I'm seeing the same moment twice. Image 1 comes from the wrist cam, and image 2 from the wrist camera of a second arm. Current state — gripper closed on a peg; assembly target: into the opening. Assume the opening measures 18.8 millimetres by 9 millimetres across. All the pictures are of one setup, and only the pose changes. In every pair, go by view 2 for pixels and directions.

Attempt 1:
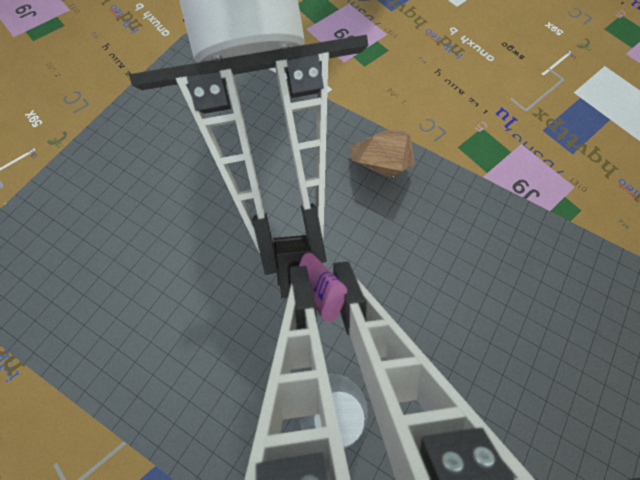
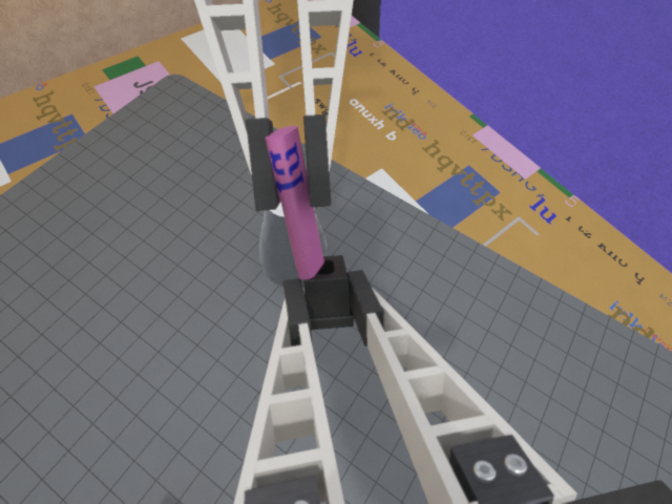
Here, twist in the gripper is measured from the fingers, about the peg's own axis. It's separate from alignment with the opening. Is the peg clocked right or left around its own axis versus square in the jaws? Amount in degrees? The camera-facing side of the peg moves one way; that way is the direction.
left, 25.7°
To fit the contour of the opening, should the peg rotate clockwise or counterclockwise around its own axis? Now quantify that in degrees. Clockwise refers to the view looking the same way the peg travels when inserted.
counterclockwise, 26.2°

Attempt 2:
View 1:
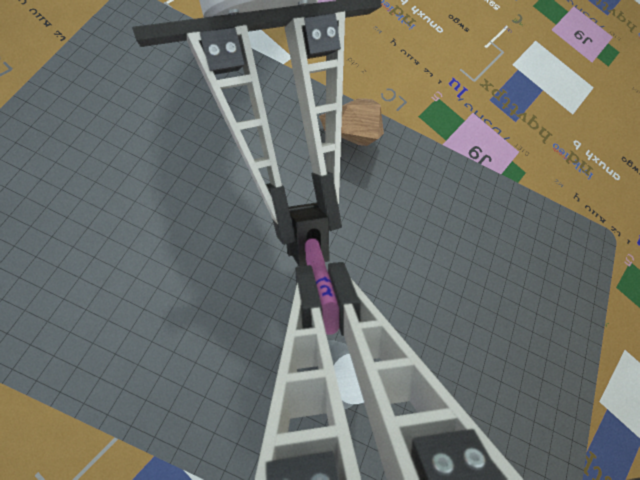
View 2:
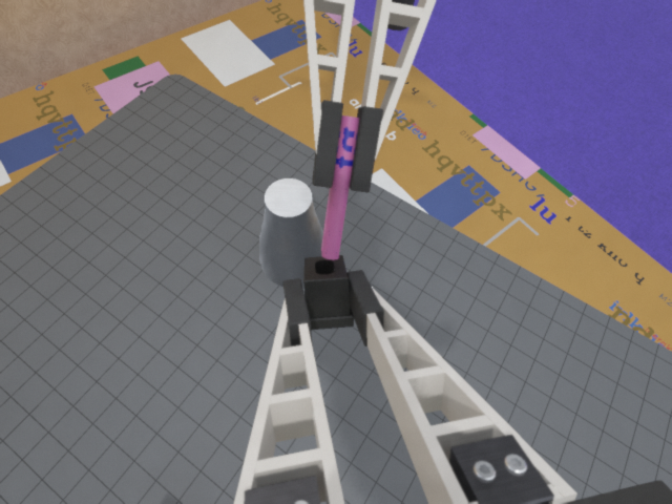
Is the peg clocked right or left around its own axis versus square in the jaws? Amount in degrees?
0.0°
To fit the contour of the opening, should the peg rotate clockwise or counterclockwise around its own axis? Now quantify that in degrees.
clockwise, 0.4°

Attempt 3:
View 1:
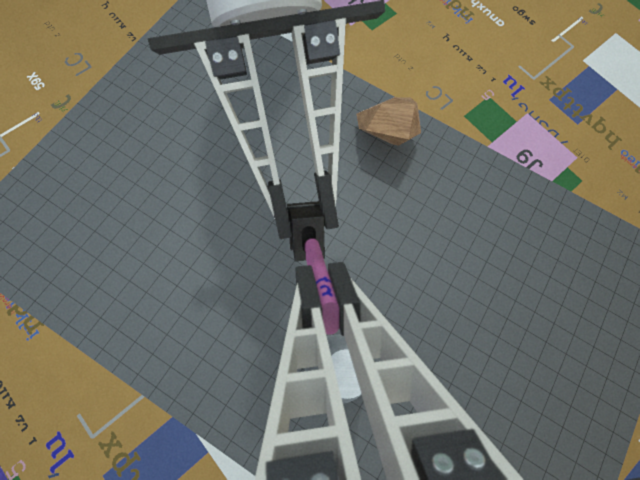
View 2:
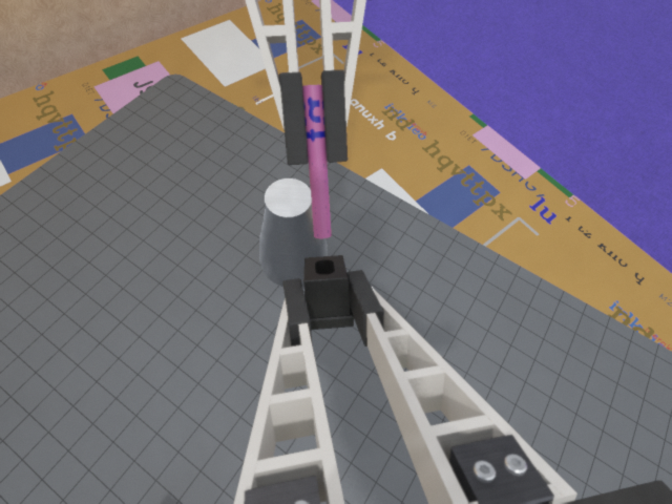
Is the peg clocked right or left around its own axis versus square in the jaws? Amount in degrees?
0.0°
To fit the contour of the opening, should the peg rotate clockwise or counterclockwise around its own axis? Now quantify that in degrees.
0.0°

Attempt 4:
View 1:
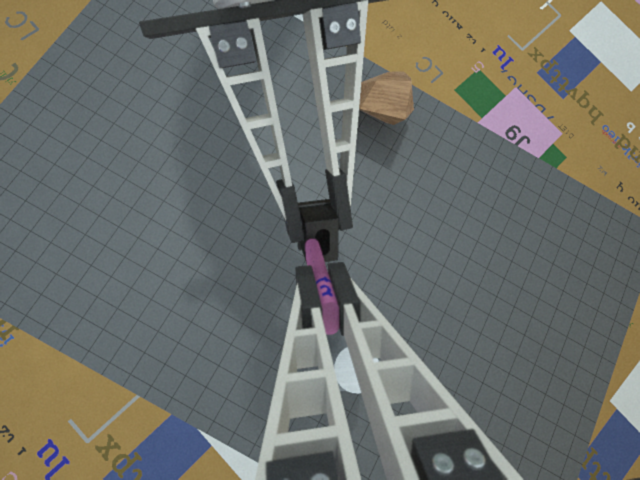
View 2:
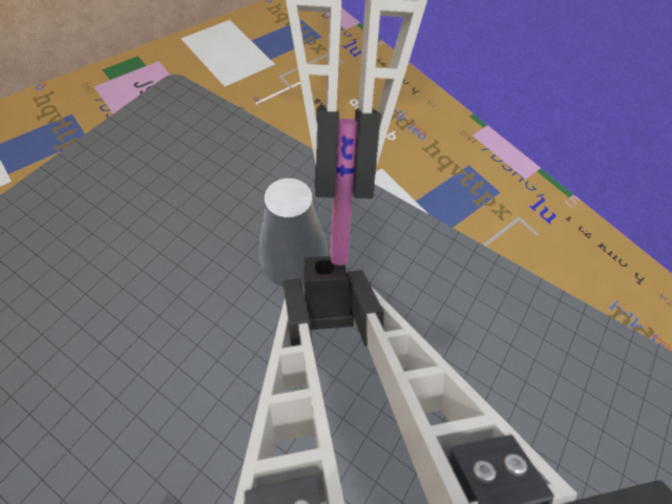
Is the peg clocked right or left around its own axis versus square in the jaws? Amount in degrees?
0.0°
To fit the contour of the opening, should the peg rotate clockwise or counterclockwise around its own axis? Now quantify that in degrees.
0.0°

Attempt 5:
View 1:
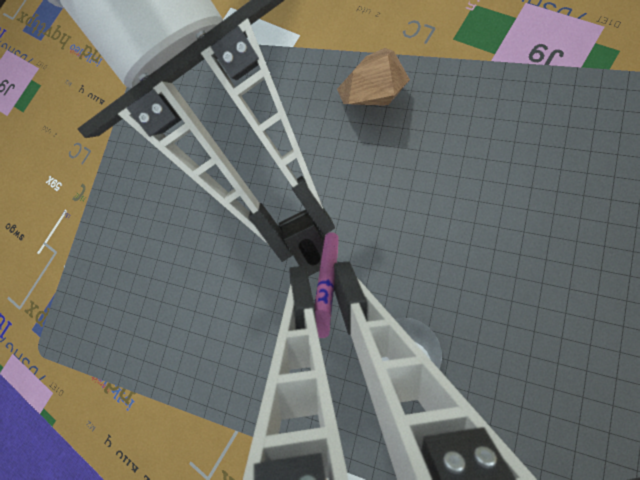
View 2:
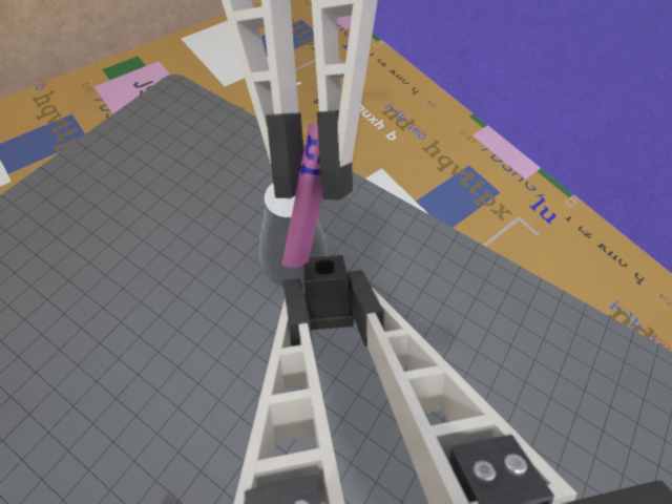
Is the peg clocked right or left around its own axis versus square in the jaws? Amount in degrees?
left, 2.0°
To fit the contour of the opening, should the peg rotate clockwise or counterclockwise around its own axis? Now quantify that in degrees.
counterclockwise, 26.1°
